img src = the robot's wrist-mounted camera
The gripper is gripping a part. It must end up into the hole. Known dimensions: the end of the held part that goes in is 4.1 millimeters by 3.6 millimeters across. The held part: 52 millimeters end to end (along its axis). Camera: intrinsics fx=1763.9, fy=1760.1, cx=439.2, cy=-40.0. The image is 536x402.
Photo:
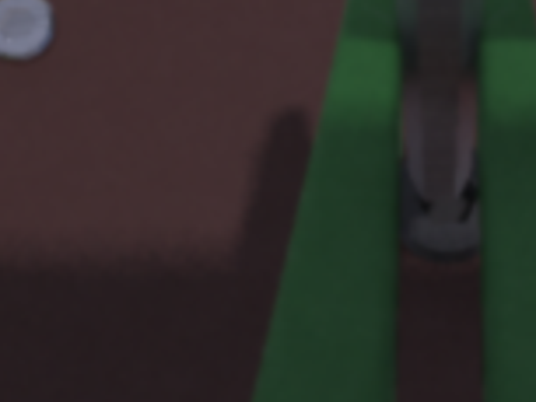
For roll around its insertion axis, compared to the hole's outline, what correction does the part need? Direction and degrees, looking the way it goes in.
Counterclockwise 6°
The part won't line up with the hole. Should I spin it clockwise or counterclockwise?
Spin it 6° counterclockwise.
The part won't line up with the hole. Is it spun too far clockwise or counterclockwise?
It's spun 6° too far clockwise.
